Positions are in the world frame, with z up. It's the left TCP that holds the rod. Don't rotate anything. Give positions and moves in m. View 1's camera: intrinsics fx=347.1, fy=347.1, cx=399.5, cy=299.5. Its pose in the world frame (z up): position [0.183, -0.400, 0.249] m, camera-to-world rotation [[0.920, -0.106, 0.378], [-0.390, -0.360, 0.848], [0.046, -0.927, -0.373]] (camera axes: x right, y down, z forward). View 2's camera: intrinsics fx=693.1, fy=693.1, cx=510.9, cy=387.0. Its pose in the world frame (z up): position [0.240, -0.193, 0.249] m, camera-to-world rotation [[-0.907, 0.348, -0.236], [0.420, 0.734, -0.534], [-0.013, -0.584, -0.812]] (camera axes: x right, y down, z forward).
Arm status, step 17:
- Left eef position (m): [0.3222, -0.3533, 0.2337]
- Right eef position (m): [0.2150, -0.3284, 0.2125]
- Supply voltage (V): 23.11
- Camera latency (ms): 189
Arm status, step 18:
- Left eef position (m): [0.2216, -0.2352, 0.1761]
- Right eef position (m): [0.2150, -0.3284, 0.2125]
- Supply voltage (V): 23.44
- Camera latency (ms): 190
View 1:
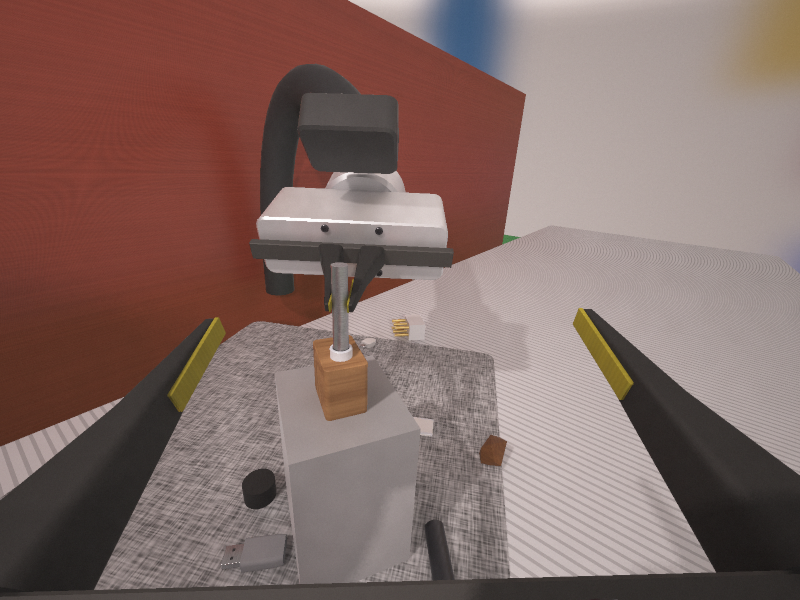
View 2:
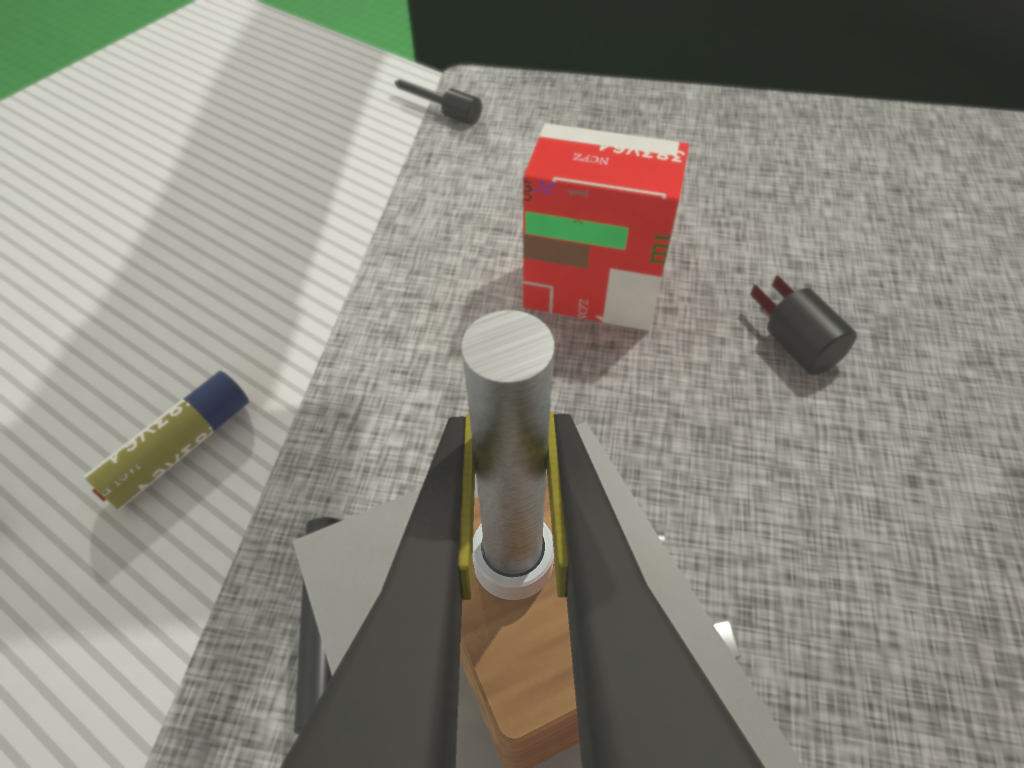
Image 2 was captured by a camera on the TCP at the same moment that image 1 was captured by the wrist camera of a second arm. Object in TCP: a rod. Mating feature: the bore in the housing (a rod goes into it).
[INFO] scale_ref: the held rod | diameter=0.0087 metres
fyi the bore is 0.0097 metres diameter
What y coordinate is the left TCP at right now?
-0.2352 m
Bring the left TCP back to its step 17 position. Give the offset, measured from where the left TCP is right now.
[0.1006, -0.1181, 0.0576]
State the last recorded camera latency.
190 ms
